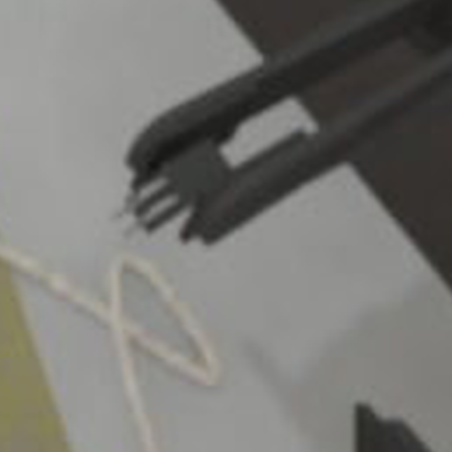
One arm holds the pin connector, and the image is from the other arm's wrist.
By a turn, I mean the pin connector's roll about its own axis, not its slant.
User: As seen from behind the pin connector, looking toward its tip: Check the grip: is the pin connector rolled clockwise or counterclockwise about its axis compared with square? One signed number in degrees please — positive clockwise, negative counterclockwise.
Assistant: -16

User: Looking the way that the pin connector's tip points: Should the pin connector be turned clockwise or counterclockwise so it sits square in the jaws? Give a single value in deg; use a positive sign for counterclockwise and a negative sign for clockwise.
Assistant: -16

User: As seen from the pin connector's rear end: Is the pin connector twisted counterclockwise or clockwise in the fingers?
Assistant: counterclockwise
